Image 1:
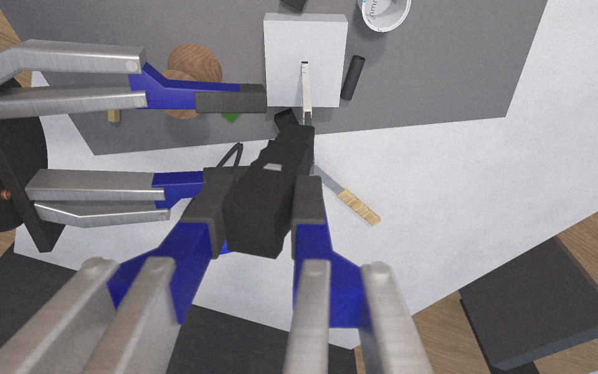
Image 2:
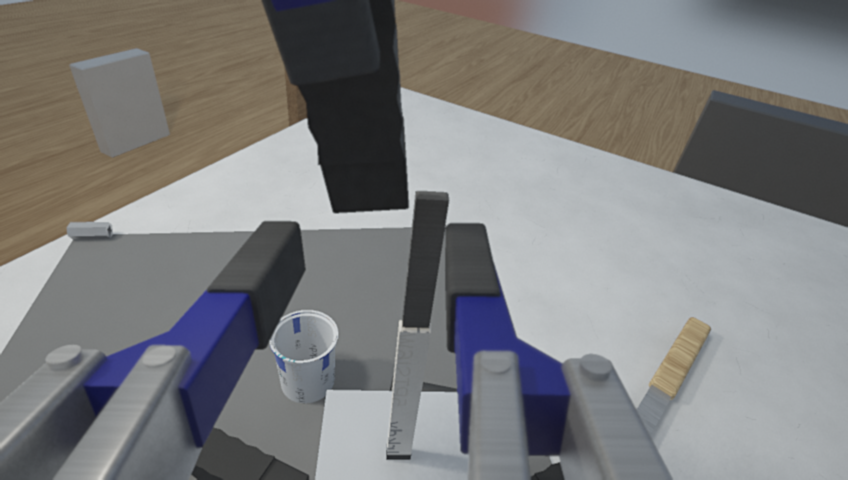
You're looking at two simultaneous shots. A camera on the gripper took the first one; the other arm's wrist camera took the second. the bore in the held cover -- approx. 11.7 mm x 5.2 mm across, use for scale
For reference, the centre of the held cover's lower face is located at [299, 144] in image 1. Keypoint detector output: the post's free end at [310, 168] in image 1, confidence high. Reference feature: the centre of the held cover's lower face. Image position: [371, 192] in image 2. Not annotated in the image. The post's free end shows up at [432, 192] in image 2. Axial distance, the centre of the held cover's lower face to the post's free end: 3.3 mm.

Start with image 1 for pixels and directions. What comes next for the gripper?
Tilt the held cover's tail end 13.7 deg right and 8.4 deg to the far side, pivoting on its leading end. Move the held cover 5.5 mm right and 19.6 mm to the far side. Then guide it straight on.
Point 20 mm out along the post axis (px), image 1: [311, 191]
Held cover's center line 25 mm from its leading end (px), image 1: [287, 165]
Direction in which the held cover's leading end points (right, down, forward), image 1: [0.23, -0.53, 0.82]
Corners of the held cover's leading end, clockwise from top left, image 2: [334, 175], [407, 171], [409, 210], [331, 214]
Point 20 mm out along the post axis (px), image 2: [440, 134]
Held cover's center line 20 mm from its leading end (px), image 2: [362, 140]
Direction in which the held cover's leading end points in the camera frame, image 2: [0.02, 0.60, 0.80]
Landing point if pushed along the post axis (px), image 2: [370, 201]
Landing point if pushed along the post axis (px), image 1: [299, 140]
